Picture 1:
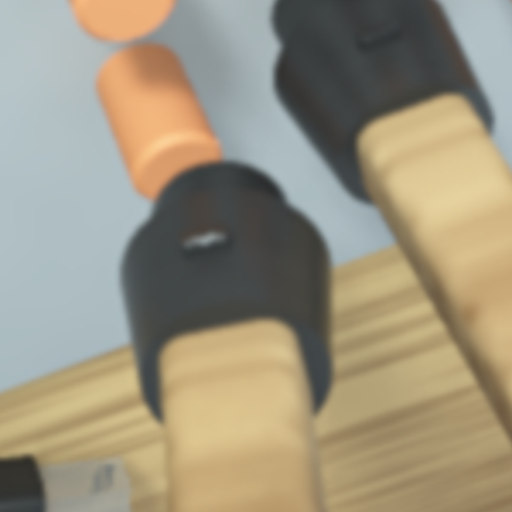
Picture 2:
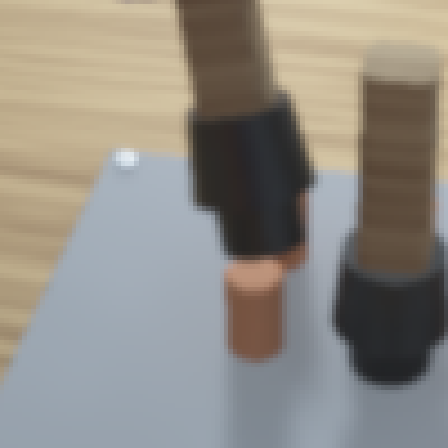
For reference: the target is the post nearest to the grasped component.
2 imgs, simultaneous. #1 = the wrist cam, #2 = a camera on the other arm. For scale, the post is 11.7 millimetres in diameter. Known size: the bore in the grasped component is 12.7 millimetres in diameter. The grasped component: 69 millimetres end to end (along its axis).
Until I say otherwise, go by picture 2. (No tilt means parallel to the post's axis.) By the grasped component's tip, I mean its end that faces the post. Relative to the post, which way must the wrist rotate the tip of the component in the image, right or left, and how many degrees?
Left, 8.8 degrees
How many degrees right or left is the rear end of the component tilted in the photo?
8.8° left.
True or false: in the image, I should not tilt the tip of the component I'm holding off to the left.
False
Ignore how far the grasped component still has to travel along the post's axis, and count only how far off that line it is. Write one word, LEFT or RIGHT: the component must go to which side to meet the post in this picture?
LEFT
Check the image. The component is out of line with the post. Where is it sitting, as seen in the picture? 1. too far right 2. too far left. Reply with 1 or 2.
1
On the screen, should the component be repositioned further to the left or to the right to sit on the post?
It should be repositioned further to the left.
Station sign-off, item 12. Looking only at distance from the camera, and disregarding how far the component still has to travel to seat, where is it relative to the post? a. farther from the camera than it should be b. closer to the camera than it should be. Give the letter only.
b
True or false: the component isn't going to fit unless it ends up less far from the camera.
False
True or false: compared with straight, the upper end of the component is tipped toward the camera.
False
